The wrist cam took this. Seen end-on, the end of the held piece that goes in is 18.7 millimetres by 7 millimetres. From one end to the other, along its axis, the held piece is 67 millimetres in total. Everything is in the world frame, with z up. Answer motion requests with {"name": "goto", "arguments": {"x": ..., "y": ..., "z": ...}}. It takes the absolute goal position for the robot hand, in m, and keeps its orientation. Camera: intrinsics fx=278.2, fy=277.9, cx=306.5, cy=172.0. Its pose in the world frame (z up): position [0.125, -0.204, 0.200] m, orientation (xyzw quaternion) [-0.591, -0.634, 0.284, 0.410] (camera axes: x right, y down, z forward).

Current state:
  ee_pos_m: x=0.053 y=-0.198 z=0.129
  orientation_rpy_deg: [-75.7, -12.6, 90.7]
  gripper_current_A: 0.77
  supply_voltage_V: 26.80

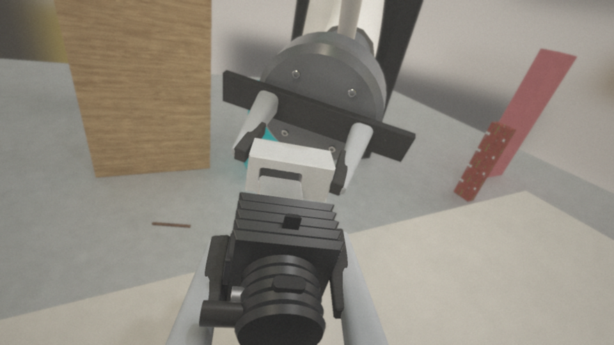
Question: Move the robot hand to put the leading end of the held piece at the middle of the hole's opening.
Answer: {"name": "goto", "arguments": {"x": 0.048, "y": -0.198, "z": 0.129}}

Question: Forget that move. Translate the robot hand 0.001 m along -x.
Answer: {"name": "goto", "arguments": {"x": 0.052, "y": -0.198, "z": 0.129}}

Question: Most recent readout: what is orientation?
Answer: [-75.7, -12.6, 90.7]
